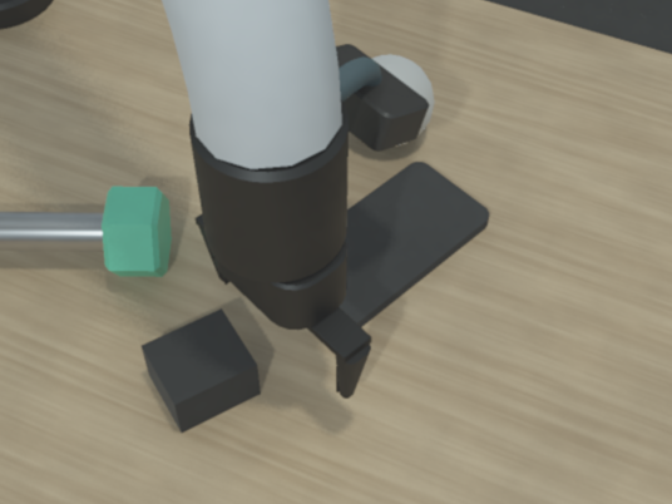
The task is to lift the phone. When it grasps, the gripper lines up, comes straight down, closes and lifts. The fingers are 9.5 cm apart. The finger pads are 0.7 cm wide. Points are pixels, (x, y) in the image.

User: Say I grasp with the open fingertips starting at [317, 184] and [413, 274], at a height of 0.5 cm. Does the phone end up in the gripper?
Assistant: No
